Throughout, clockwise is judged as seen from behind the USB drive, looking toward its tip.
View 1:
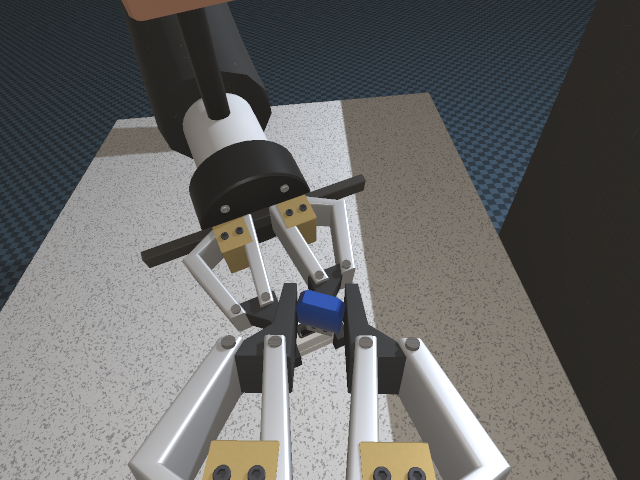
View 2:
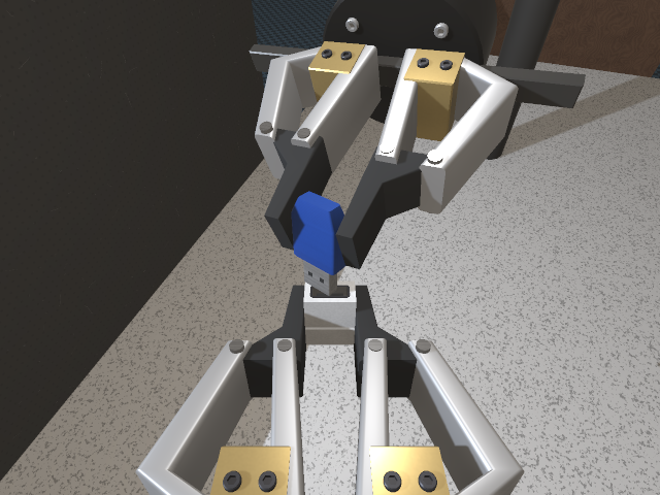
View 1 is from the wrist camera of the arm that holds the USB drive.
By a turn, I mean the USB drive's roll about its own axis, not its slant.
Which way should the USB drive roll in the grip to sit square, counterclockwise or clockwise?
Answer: Counterclockwise

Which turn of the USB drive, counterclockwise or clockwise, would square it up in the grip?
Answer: Counterclockwise

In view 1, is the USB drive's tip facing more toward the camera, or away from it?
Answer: Away
